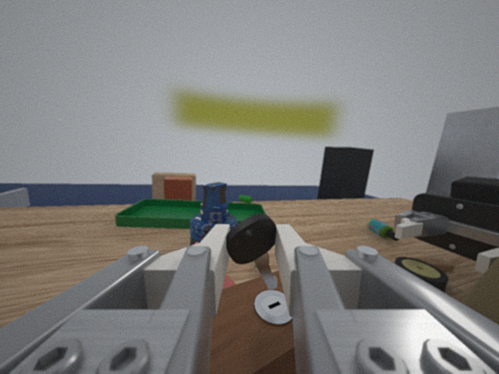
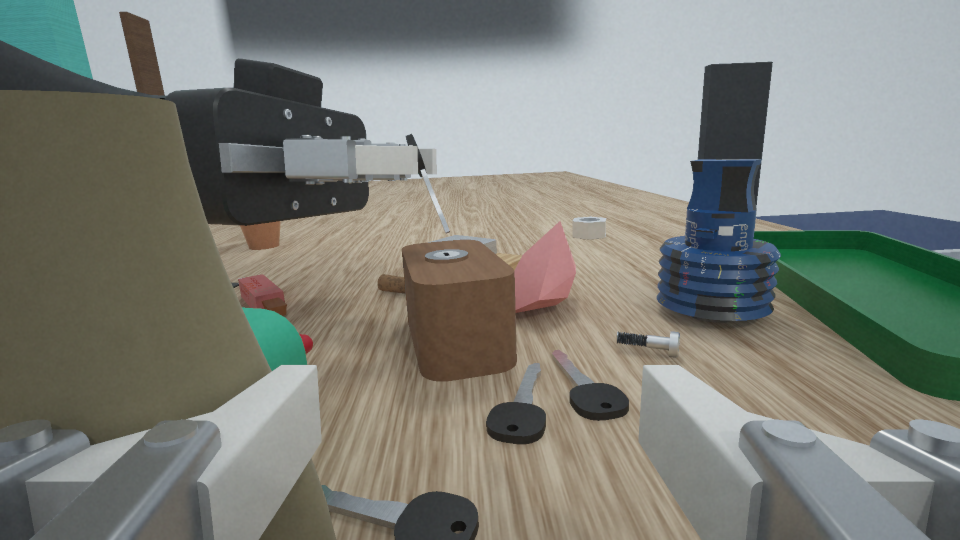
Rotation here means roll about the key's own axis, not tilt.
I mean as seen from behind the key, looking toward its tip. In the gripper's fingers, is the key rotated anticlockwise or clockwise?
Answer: anticlockwise
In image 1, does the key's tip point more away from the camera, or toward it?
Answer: away
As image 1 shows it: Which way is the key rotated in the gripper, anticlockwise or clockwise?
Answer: anticlockwise
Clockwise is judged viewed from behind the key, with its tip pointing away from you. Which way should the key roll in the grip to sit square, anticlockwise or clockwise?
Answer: clockwise
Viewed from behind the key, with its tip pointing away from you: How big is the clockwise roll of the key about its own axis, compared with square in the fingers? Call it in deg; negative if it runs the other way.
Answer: -28
